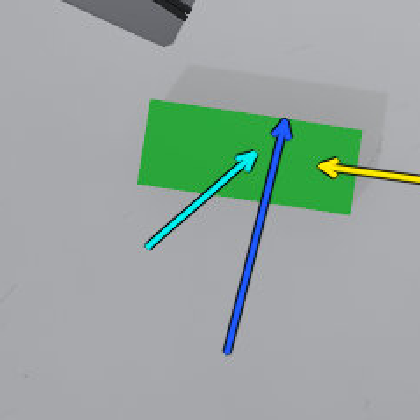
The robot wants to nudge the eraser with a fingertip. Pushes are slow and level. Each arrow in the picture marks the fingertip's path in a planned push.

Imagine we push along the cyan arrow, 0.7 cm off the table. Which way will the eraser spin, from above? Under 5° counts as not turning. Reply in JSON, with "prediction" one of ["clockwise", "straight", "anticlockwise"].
{"prediction": "clockwise"}
